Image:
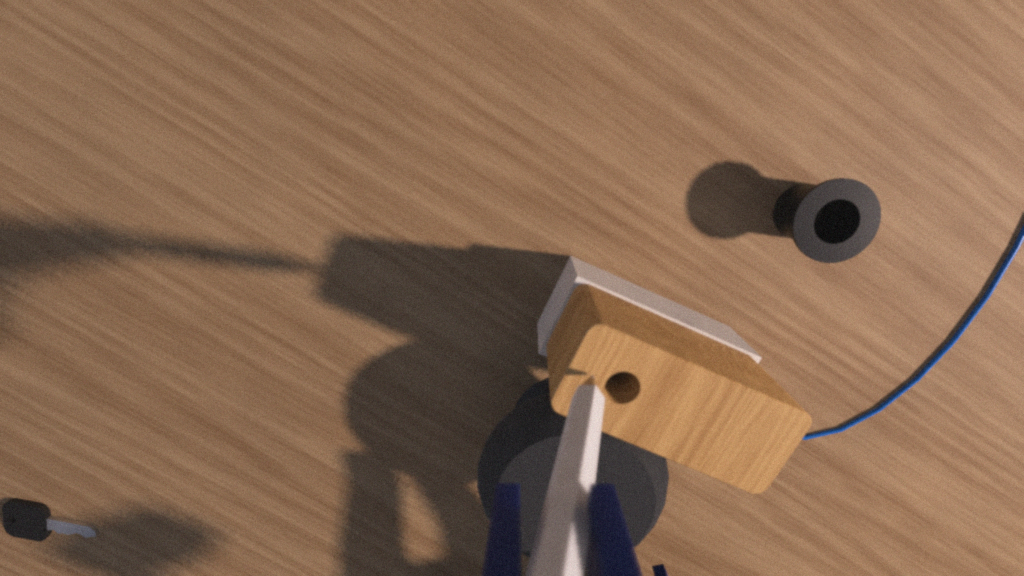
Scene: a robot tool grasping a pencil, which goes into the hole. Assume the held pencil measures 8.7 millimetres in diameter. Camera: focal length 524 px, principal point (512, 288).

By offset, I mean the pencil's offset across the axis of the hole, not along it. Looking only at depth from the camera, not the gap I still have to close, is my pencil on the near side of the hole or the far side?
It's on the near side.
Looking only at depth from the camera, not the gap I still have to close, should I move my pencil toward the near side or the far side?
Toward the far side.
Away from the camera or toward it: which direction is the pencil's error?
Toward the camera.
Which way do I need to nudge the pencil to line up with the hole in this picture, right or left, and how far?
Right, 7.3 mm
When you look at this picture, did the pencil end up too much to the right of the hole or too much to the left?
left
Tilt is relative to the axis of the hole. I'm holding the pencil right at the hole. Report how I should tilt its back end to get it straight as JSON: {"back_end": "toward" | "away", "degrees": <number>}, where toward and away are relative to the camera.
{"back_end": "away", "degrees": 7}
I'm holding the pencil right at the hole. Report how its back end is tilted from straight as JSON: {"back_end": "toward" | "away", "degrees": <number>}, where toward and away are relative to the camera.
{"back_end": "toward", "degrees": 7}
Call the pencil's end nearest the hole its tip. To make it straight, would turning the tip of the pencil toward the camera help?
Yes
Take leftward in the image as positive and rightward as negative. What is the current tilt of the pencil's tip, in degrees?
-9°
